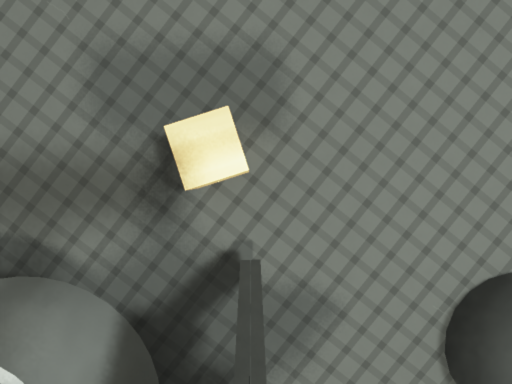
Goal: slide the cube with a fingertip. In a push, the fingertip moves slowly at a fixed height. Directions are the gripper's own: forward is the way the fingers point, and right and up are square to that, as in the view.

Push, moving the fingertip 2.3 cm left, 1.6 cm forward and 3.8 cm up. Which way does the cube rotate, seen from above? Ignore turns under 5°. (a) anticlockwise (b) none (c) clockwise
c

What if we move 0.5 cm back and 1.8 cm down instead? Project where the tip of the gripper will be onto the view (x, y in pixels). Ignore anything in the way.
(250, 316)

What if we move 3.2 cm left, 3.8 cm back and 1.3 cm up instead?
(120, 338)

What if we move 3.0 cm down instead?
(250, 326)
